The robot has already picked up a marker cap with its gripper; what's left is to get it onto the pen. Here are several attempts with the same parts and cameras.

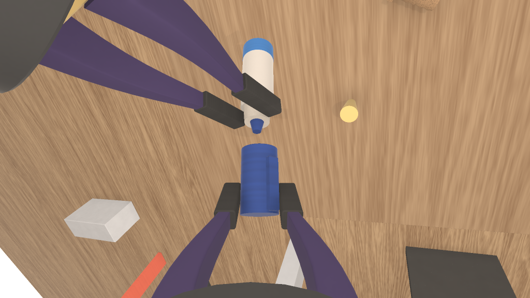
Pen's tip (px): (256, 131)
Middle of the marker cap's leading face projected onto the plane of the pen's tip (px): (259, 133)
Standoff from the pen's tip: 10.2 mm

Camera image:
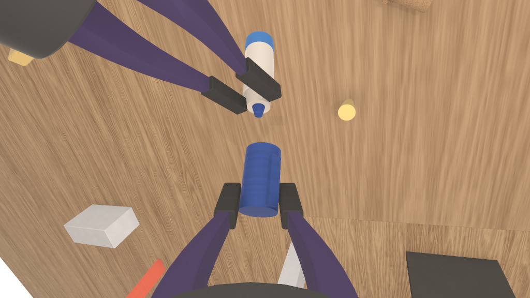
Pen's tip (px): (258, 115)
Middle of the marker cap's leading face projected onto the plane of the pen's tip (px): (263, 115)
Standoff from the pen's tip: 23.8 mm

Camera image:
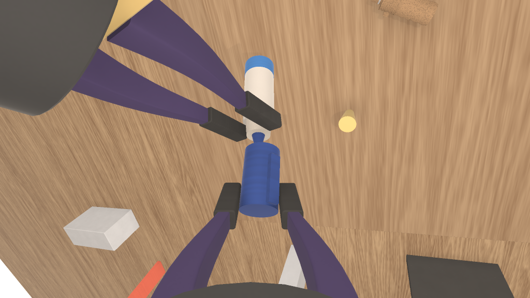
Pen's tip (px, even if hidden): (258, 144)
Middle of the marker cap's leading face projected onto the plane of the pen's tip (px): (262, 141)
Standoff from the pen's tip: 6.7 mm

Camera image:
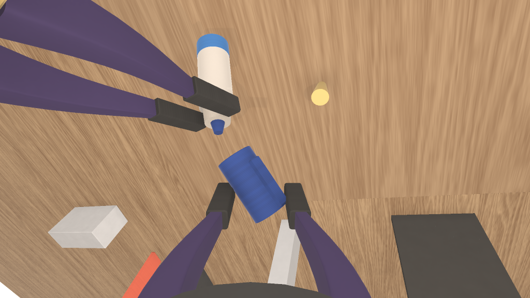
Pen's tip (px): (218, 132)
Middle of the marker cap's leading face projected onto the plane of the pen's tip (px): (231, 131)
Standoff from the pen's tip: 14.7 mm

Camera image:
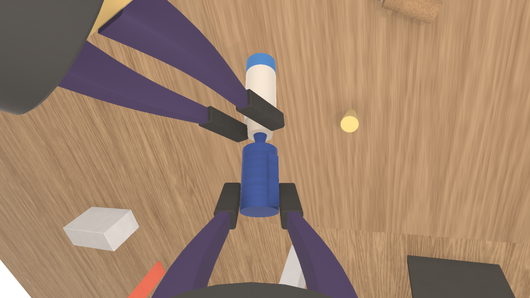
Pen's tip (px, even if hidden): (260, 145)
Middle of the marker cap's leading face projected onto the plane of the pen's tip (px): (260, 145)
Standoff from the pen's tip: 3.5 mm
